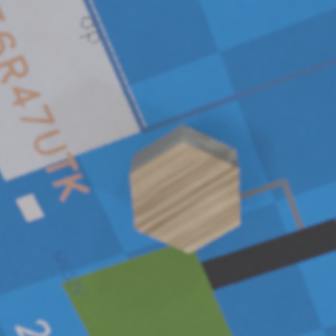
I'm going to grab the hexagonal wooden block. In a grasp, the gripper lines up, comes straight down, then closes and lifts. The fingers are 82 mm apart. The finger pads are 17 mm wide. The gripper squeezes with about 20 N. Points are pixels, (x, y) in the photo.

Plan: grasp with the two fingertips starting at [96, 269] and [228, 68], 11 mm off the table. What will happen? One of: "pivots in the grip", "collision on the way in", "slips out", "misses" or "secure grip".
secure grip
